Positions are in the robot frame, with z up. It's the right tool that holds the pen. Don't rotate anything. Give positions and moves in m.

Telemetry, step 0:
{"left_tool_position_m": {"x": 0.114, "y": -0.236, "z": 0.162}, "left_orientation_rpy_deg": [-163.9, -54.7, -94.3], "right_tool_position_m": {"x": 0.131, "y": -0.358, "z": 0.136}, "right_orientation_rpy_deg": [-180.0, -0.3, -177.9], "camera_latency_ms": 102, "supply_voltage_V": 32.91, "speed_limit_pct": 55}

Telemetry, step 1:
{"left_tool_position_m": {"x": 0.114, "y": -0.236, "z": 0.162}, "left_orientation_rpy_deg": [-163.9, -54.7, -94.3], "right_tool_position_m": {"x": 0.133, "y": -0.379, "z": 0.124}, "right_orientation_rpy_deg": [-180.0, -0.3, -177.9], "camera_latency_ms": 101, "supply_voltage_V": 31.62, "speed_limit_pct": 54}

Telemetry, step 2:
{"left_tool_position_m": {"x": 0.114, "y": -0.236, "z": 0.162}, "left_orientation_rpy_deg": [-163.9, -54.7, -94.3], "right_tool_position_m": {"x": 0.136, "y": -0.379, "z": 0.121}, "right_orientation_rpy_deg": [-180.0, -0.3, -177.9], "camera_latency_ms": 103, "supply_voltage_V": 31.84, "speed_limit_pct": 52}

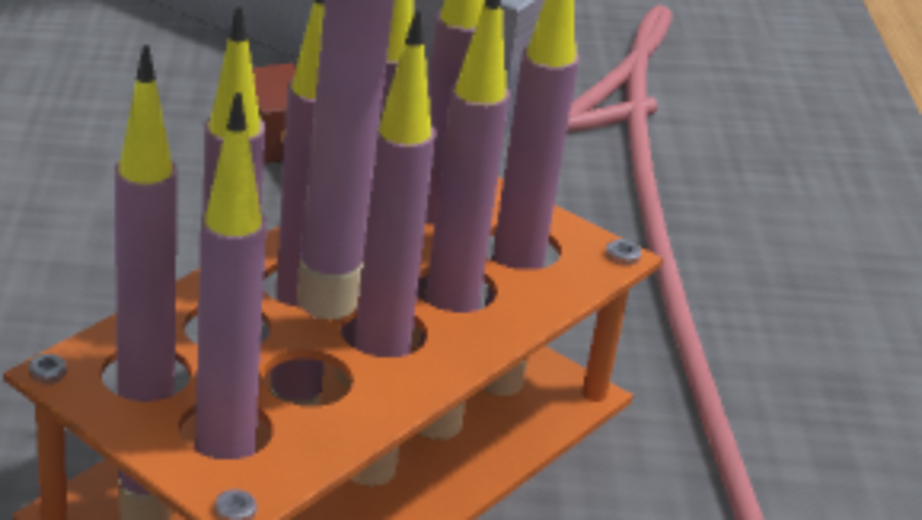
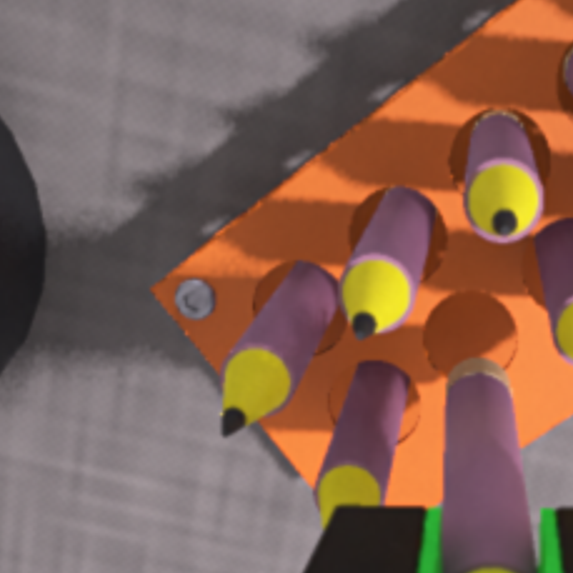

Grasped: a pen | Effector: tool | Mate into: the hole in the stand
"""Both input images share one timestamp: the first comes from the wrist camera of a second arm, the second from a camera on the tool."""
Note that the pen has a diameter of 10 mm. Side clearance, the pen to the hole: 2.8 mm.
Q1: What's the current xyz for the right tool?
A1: {"x": 0.136, "y": -0.379, "z": 0.121}
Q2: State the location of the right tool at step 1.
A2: {"x": 0.133, "y": -0.379, "z": 0.124}
